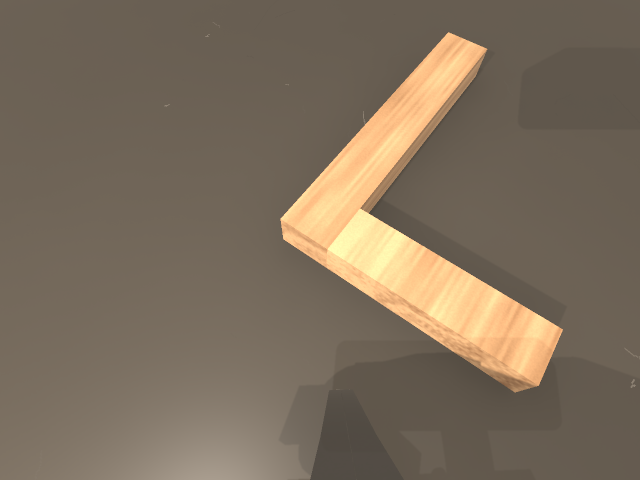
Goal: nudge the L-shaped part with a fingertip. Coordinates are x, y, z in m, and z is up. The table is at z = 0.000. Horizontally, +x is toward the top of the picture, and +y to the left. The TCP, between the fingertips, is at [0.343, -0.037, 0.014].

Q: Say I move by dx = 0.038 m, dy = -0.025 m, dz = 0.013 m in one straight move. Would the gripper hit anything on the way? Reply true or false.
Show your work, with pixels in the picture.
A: Path of the gripper's tip: [340, 393] to [407, 279]
Height above the table: 0.014 m to 0.026 m
Nothing is in the way.
Answer: false
